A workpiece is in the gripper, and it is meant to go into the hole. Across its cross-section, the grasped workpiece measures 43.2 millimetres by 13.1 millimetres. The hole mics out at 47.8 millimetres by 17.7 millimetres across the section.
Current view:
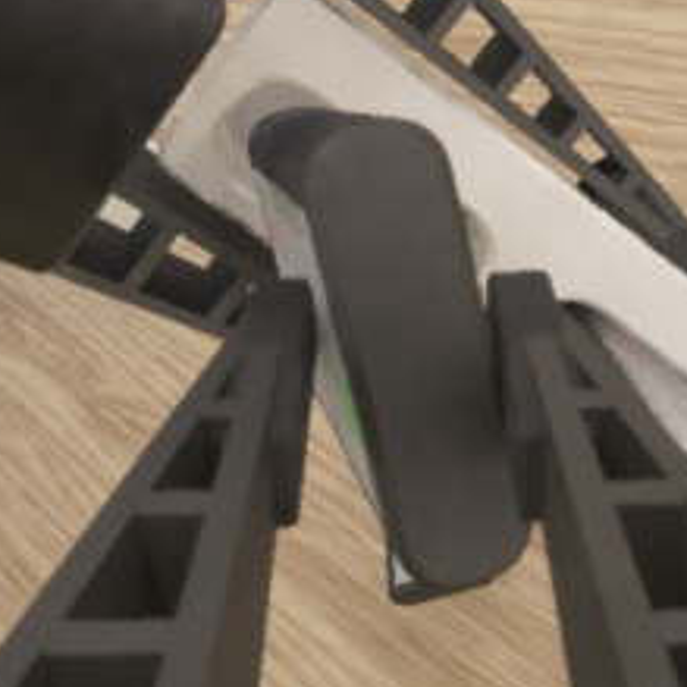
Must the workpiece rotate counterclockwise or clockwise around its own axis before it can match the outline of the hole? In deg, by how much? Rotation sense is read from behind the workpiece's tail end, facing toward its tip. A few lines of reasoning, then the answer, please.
Across its tip, its midline runs from (283,261) to (353,242)
Matched to the hole, that would run from (297,281) to (340,222)
So it's rolled about 39° clockwise
Answer: counterclockwise, 39°
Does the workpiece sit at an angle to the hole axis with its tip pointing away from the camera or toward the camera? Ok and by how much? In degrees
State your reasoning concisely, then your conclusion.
Tip at (318,251)
50 mm back along its center line: (383,319)
If it were straight, that would be at (329,397)
The difference has a component of 65.4 px toward the camera
At about 8.85 px/mm, that's 65.4 / 8.85 = 7.4 mm
Its tail end leans asin(7.4 / 50) = 9° that way, so its tip points away from the camera
Answer: away, 9°
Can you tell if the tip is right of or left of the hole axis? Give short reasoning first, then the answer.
Tip at (318,251), hole at (356,200)
Gap along the axis ≈ 11.7 mm
Pushed straight in, it lands at (317,228)
Its miss has a component of 42.7 px left
Scale that way ≈ 6.37 px/mm
Offset = 42.7 / 6.37 = 6.7 mm
Answer: left
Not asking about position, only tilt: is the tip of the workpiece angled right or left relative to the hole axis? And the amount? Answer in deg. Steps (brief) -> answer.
Tip at (318,251)
50 mm back along its center line: (383,319)
If it were straight, that would be at (329,397)
The difference has a component of 63.6 px right
At about 9.59 px/mm, that's 63.6 / 9.59 = 6.6 mm
Its tail end leans asin(6.6 / 50) = 8° that way, so its tip points left
Answer: left, 8°
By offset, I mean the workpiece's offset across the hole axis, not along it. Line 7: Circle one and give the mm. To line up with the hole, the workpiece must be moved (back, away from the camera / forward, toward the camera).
Forward, toward the camera, 3.6 mm
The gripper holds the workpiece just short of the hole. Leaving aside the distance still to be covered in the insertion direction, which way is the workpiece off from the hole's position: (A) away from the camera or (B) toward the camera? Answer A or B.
A
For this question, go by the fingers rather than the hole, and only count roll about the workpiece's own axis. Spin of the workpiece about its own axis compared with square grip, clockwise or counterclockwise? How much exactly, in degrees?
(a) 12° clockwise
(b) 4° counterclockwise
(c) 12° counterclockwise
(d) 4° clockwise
c
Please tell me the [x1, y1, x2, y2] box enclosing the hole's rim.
[219, 85, 486, 308]
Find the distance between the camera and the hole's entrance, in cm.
17.6 cm
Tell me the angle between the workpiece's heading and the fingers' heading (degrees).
19°
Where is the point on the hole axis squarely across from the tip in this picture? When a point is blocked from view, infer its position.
(360,221)
